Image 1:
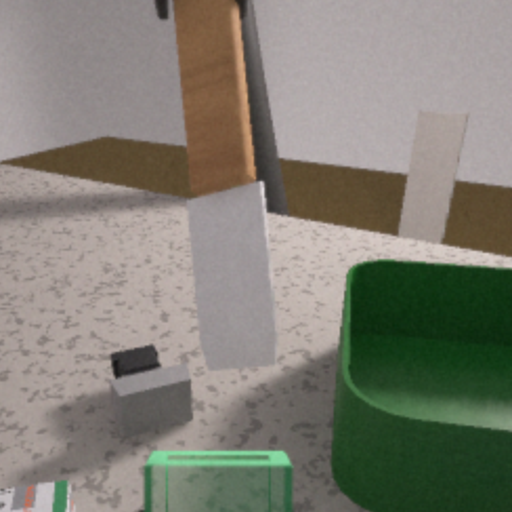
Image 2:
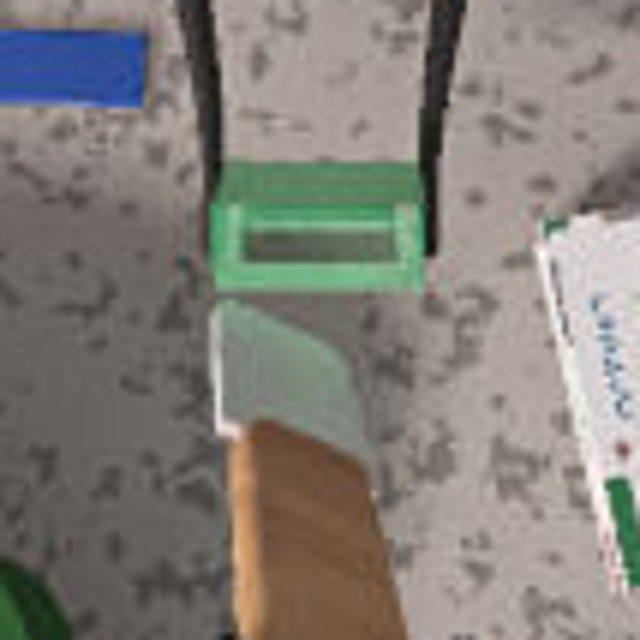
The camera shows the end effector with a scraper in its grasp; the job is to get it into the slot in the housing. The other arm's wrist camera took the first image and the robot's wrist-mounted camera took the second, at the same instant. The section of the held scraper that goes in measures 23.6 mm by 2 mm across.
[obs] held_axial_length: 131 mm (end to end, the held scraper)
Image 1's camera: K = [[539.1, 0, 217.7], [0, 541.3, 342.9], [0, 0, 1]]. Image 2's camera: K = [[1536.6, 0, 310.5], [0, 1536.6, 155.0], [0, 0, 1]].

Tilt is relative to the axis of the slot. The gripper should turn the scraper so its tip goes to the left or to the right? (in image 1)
So the tip goes to the left.
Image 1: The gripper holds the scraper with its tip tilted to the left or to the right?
The tip is tilted to the right.
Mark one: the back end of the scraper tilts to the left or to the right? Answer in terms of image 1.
left
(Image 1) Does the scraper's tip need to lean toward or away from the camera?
It needs to lean away from the camera.
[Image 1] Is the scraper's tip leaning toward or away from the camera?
It's leaning toward the camera.
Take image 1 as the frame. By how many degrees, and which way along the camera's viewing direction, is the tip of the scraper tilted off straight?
3° toward the camera
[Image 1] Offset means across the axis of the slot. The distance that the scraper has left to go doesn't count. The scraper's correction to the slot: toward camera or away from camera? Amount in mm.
Toward camera, 6.7 mm.
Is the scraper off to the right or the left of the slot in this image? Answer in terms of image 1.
The right
